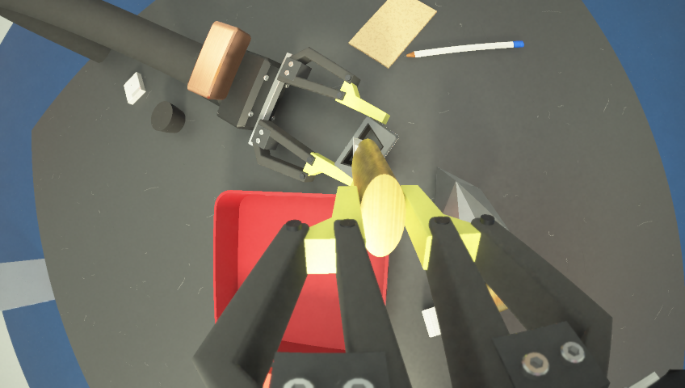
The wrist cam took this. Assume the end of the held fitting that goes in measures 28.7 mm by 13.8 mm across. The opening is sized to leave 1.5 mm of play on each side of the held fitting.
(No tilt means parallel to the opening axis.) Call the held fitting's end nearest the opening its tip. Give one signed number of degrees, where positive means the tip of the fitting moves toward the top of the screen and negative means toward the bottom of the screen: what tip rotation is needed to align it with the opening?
-10
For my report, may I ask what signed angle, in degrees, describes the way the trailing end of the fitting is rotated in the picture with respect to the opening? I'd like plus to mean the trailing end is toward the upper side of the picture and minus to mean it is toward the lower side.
-10°
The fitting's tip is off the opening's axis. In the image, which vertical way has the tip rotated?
Up
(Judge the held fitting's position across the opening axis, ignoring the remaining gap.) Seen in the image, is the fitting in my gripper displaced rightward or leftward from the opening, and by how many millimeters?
Rightward, 5 mm
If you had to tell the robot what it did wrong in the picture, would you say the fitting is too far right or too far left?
I'd say it's too far right.
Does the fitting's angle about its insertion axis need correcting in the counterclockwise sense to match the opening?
No.
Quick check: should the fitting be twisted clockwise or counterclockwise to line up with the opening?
clockwise
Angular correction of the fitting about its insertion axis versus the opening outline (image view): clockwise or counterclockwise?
clockwise
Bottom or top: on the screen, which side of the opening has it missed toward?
bottom
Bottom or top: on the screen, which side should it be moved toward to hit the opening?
top
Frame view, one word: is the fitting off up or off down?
down
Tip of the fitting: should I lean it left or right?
Right.
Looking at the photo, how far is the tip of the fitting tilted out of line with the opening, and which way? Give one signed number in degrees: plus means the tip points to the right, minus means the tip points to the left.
-16°
